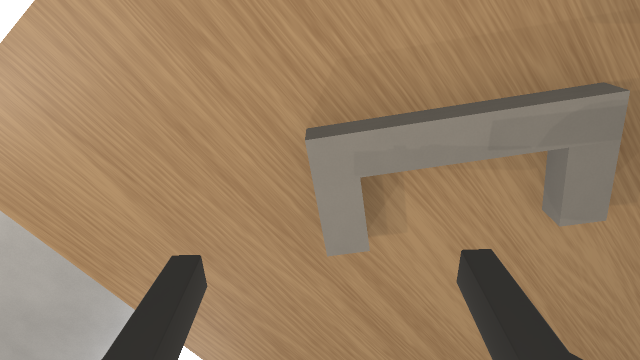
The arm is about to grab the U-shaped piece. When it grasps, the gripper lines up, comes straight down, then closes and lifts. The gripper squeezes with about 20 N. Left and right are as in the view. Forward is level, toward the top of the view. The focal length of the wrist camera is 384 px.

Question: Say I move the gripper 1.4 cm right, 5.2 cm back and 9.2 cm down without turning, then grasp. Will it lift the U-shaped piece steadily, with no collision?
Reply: Yes.

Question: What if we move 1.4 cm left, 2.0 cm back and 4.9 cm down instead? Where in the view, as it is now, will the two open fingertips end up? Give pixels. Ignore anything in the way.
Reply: (209, 233) and (380, 230)

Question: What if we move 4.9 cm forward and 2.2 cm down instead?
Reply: (203, 80) and (461, 73)
